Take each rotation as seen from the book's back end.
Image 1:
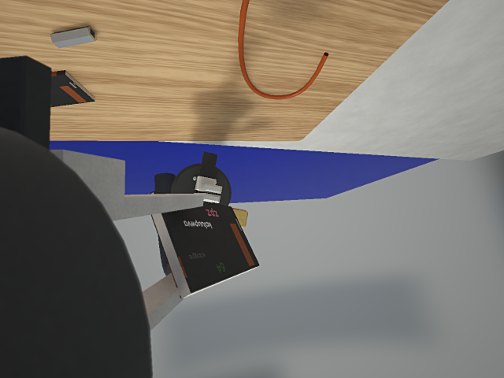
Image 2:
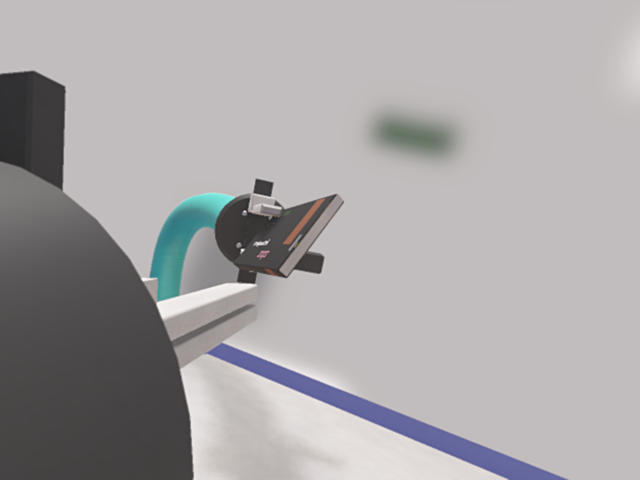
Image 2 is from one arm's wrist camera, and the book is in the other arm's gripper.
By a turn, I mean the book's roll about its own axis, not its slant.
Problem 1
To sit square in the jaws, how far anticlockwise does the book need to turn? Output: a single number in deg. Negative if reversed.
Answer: -32

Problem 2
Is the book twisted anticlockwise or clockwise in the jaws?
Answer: Anticlockwise
